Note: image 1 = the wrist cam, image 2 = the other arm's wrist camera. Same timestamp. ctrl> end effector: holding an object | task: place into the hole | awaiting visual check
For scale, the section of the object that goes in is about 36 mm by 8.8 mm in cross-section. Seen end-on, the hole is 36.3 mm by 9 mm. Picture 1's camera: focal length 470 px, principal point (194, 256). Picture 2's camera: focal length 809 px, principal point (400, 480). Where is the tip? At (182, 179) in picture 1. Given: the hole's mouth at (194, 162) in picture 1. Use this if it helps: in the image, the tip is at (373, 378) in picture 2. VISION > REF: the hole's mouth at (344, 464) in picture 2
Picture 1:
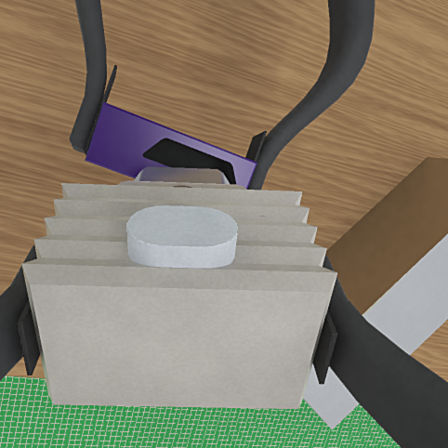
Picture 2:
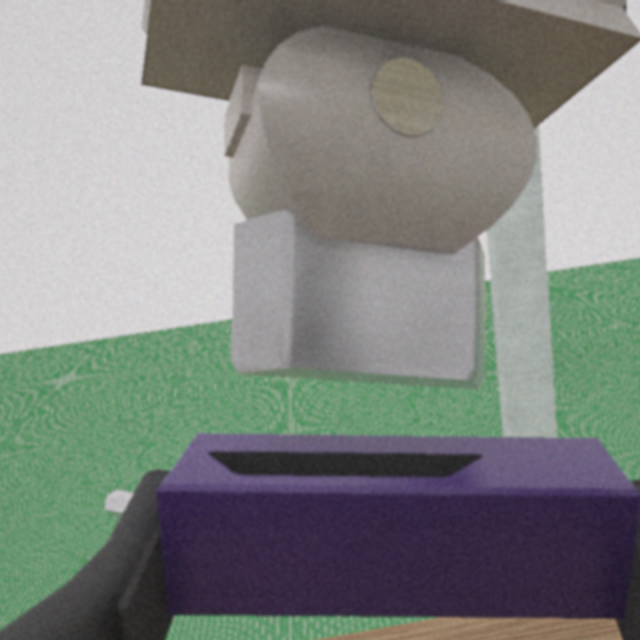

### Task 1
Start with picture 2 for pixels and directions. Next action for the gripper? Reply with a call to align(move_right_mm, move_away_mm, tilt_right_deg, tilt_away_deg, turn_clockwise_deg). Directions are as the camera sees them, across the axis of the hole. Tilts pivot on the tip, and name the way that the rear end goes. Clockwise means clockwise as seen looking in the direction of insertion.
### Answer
align(-3.9, -6.7, -1, -23, 20)
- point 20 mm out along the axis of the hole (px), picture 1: (204, 165)
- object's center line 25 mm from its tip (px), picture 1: (181, 216)
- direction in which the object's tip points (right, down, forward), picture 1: [-0.01, -0.57, 0.82]
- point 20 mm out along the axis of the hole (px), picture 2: (342, 305)
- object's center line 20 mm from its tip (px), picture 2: (375, 227)
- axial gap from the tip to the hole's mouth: 9.5 mm
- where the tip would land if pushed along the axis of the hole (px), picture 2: (373, 446)
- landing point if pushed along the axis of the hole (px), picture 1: (178, 177)

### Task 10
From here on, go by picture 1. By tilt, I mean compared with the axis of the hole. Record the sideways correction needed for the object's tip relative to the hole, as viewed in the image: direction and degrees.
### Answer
Left, 8°

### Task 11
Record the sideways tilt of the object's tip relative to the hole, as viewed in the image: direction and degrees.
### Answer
Right, 8°
